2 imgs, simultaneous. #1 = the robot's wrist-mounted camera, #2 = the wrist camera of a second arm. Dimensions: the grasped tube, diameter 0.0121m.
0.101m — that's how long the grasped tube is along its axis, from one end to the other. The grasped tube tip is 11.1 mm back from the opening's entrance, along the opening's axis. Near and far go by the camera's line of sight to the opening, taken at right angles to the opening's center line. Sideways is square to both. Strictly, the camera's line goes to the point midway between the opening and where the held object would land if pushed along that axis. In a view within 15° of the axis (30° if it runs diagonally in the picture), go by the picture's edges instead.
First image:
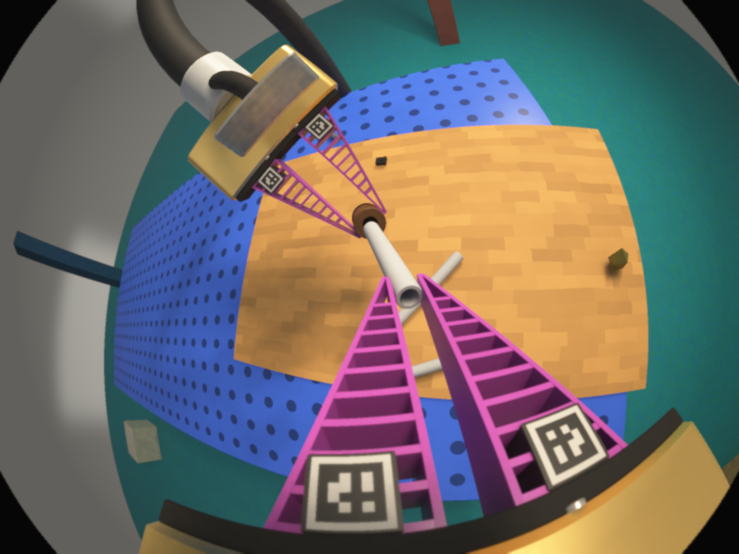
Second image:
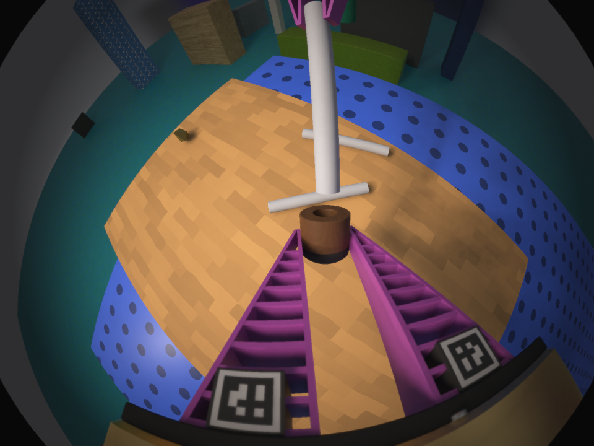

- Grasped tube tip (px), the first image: x=371, y=229
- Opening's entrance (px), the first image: x=370, y=224
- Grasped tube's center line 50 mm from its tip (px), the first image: x=384, y=252
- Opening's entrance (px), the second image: x=325, y=212
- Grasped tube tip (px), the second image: x=327, y=191
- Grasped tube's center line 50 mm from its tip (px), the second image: x=323, y=90
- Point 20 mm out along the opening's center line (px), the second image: x=324, y=173
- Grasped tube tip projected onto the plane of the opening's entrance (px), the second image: x=328, y=212
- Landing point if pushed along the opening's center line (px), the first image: x=369, y=225
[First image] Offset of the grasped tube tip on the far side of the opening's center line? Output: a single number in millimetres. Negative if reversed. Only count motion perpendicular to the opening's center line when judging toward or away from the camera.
1
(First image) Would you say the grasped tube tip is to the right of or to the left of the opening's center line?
Left
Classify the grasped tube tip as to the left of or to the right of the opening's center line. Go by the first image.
Left
